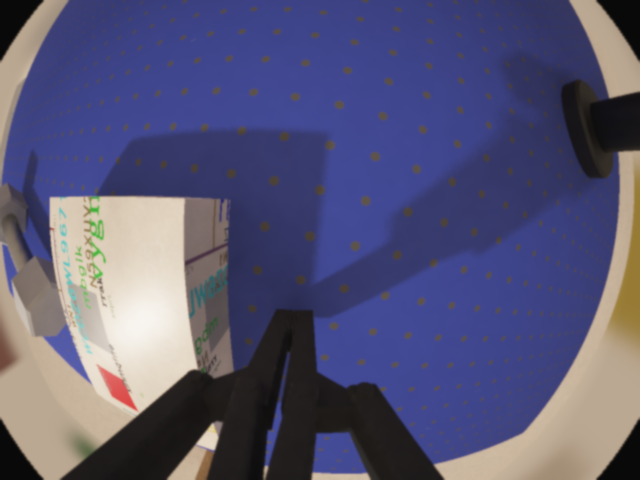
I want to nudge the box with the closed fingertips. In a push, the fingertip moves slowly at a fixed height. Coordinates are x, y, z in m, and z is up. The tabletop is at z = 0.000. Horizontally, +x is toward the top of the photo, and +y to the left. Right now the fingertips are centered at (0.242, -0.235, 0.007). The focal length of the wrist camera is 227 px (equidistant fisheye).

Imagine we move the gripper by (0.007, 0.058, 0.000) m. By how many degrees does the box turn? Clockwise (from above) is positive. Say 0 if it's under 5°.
-12
